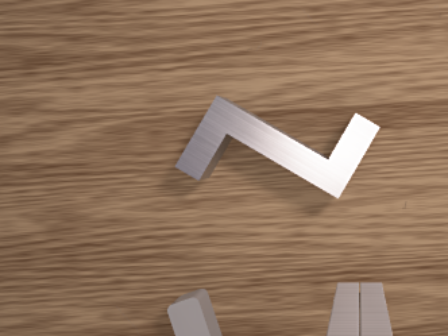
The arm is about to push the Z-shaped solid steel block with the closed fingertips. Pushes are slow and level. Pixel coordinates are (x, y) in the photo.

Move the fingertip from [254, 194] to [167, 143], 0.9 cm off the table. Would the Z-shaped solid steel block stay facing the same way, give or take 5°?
No.
